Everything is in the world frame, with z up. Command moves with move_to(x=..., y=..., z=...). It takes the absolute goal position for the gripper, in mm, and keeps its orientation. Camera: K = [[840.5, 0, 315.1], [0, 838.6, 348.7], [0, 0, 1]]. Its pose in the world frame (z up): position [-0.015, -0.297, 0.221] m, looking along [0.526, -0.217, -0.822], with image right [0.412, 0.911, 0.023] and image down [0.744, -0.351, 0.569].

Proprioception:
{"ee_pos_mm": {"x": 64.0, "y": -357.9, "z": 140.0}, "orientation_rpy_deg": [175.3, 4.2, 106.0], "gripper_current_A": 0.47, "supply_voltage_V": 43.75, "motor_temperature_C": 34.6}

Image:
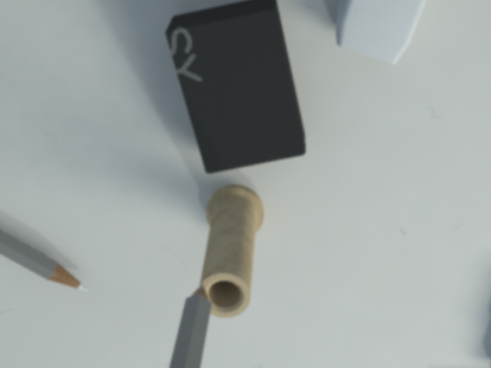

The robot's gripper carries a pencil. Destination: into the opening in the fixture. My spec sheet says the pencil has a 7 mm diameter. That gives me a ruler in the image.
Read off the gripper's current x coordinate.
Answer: 64.0
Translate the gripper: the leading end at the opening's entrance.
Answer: move_to(x=69.1, y=-354.5, z=139.8)
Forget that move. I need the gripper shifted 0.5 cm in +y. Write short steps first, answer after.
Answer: Now at {"x": 64.0, "y": -357.9, "z": 140.0}
Move by {"x": 0.0, "y": 5.0, "z": 0.0}
x: 64.0 + 0.0 = 64.0
y: -357.9 + 5.0 = -352.9
z: 140.0 + 0.0 = 140.0
So: move_to(x=64.0, y=-352.9, z=140.0)
